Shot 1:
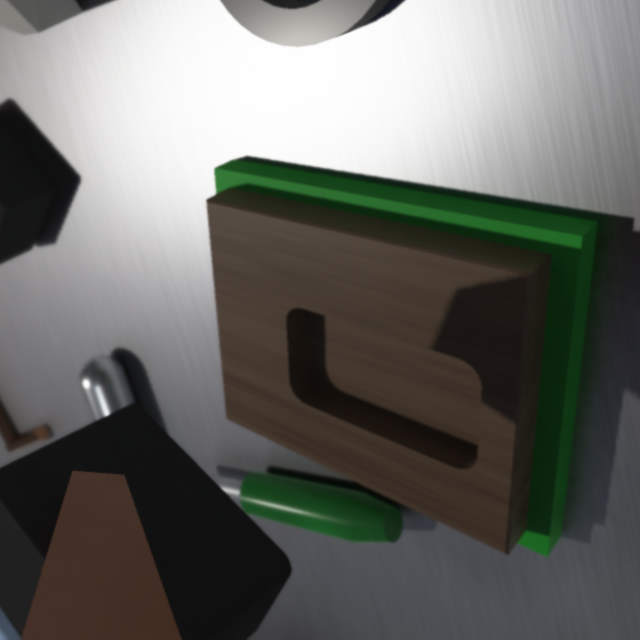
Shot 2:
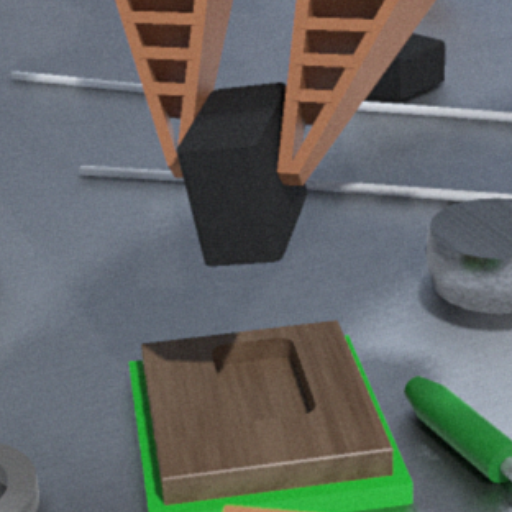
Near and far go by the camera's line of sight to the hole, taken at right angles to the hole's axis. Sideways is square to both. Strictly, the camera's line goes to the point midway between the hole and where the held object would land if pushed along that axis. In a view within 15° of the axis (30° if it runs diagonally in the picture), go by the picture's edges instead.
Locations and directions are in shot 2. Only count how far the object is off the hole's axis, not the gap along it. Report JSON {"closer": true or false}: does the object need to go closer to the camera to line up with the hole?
{"closer": false}
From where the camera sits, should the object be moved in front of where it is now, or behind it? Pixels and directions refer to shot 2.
behind
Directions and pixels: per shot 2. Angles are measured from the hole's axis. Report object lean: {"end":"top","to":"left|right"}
{"end":"top","to":"left"}
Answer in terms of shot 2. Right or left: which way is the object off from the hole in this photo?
It's off to the right.
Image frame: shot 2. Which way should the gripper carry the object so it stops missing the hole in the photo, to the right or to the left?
It should carry it to the left.
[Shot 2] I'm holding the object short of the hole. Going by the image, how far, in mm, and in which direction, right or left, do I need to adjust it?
0.8 mm, left
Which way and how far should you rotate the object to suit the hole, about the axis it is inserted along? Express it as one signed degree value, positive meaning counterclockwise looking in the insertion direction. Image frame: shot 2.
+22°
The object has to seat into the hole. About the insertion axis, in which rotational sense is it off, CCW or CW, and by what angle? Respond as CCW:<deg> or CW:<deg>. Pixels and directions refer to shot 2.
CW:22
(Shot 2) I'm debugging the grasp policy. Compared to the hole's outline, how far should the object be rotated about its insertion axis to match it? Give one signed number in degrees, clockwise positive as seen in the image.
-22°
